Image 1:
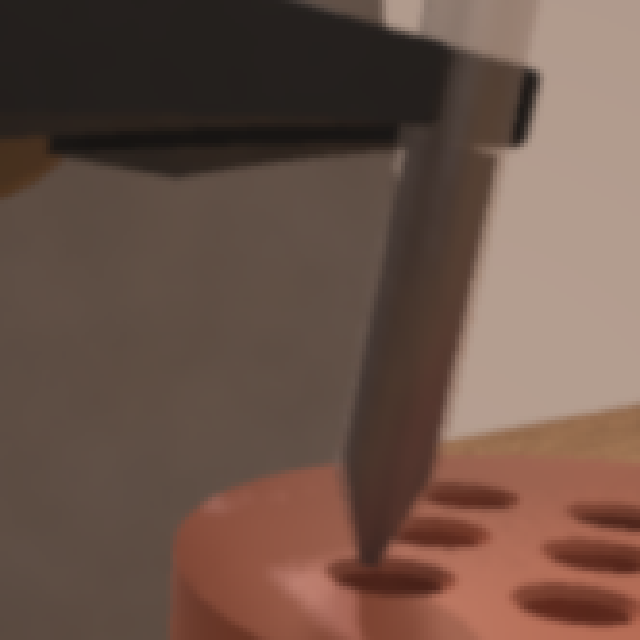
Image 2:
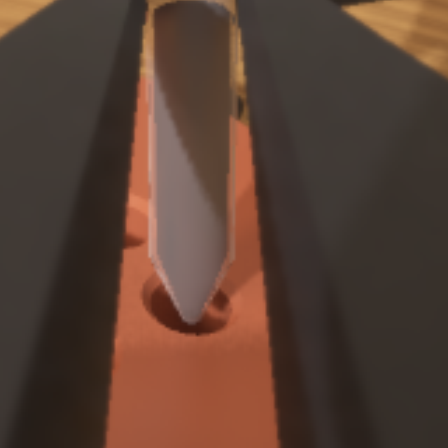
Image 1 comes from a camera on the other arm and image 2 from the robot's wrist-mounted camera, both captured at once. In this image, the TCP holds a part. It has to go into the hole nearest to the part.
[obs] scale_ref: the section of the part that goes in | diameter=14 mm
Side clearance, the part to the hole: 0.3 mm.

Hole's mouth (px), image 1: (390, 575)
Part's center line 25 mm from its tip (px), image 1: (404, 382)
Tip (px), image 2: (192, 316)
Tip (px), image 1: (367, 563)
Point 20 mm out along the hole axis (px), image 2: (206, 203)
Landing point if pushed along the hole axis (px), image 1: (367, 565)
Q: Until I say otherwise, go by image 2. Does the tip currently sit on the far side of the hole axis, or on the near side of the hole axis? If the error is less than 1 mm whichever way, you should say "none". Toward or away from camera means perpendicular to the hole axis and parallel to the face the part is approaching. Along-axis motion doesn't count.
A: Near side
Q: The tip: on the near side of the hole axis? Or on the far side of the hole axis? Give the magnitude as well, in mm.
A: 5 mm to the near side
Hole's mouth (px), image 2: (192, 297)
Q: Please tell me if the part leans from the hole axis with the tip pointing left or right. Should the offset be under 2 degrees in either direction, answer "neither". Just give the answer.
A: Right
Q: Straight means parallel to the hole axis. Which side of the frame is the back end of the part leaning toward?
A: Left
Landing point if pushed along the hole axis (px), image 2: (191, 318)
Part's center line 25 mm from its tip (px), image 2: (192, 189)
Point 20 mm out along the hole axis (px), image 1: (402, 428)
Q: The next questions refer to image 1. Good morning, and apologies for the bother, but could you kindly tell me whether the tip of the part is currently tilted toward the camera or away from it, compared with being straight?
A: Toward
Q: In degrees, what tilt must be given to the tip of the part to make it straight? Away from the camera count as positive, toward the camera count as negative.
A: +3°
